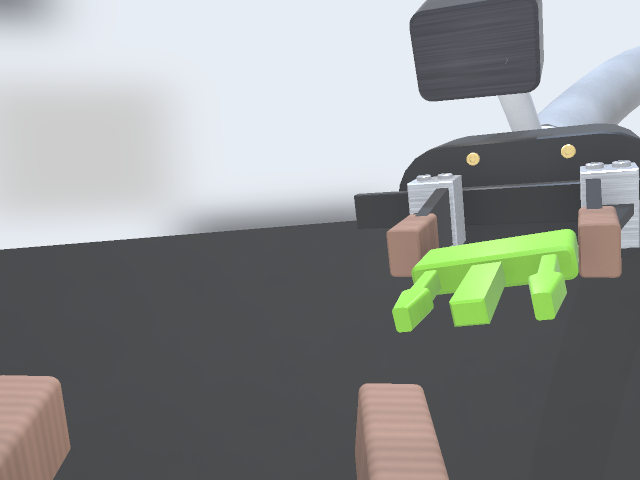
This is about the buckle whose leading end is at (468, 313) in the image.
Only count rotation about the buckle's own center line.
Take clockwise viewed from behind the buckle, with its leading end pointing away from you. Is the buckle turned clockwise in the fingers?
Yes
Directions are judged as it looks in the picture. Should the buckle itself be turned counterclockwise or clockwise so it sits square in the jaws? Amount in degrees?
Clockwise, 8°
